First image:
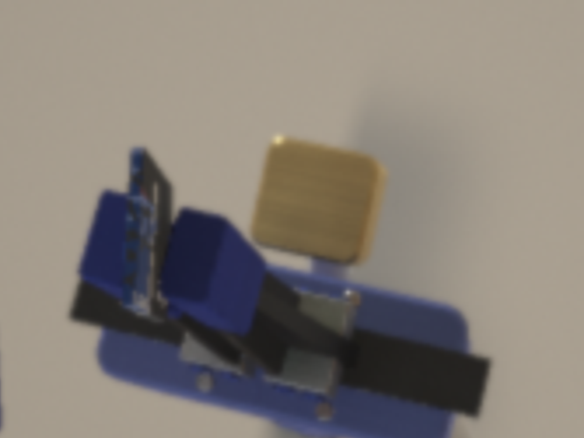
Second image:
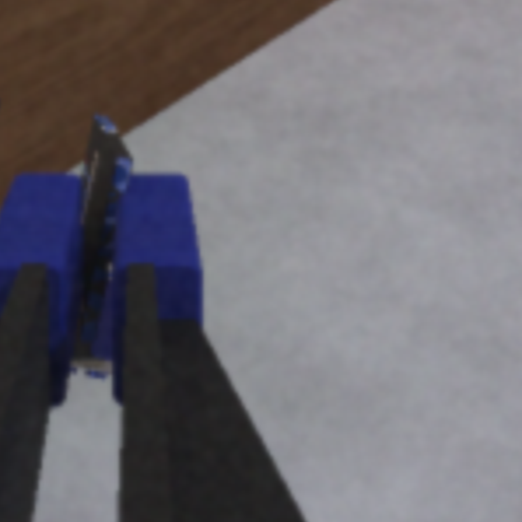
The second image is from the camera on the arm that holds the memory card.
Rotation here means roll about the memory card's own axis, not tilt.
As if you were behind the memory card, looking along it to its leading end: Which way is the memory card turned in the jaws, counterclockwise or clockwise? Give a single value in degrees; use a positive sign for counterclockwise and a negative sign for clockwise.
-12

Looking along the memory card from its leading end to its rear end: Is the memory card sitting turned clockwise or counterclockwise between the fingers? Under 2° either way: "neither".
Counterclockwise

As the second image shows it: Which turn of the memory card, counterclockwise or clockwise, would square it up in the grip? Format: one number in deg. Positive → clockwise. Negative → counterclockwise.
-12

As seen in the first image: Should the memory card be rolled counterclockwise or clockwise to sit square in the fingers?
Clockwise
